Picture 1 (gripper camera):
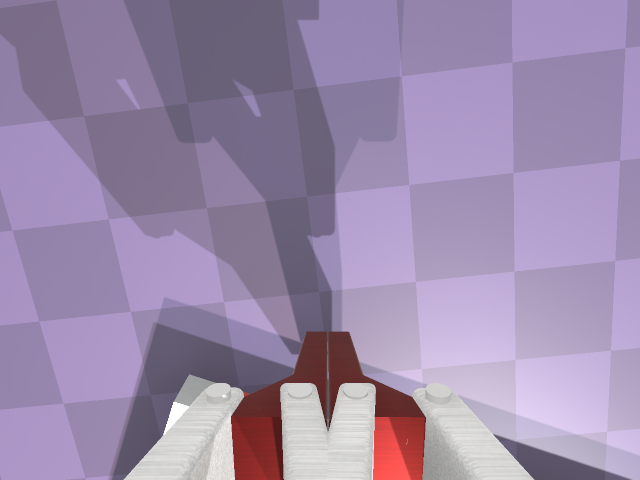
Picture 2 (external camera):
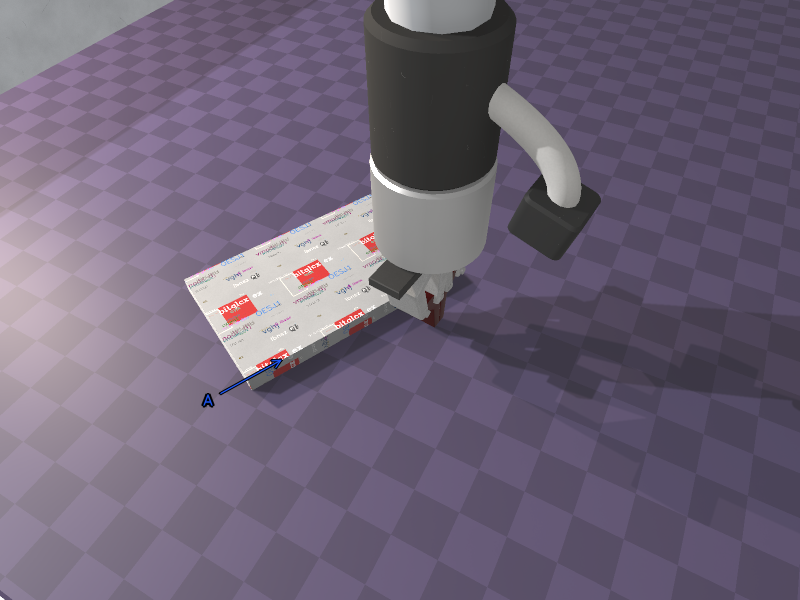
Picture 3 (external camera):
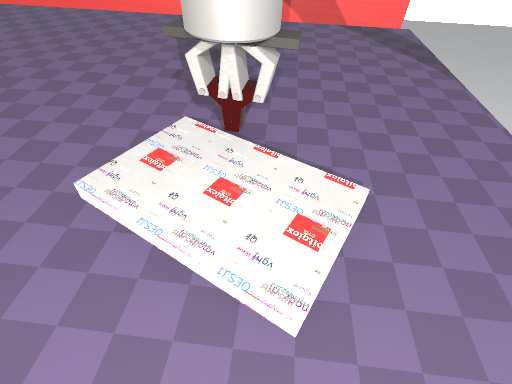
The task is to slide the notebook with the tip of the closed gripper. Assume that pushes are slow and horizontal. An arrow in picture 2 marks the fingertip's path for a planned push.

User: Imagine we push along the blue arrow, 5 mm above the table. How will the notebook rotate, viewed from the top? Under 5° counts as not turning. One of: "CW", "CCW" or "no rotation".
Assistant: CCW
